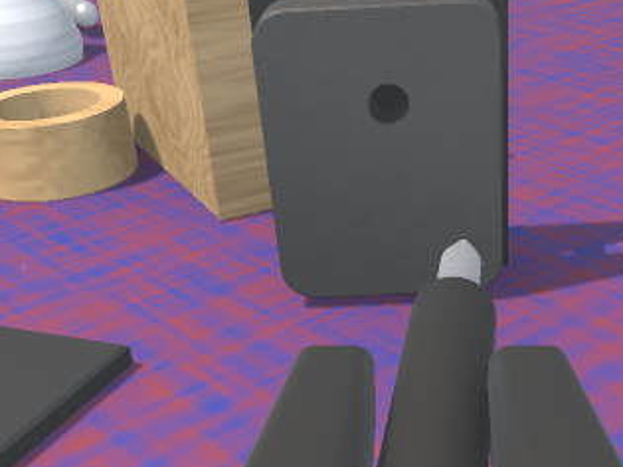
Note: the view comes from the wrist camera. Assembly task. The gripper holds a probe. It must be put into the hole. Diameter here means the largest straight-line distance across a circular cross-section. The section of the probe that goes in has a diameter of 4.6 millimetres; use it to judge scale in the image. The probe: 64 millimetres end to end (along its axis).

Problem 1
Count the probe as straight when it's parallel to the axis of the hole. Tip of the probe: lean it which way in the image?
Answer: Left

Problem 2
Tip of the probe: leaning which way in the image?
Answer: Right

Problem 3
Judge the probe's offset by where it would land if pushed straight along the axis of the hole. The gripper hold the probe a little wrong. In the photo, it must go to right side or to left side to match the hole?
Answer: Left side

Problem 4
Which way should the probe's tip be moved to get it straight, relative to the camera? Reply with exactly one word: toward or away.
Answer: toward

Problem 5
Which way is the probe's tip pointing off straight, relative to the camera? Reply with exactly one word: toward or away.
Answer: away

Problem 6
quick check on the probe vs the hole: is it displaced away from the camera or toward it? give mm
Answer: away from the camera, 4.8 mm

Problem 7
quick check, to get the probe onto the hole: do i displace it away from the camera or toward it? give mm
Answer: toward the camera, 4.8 mm
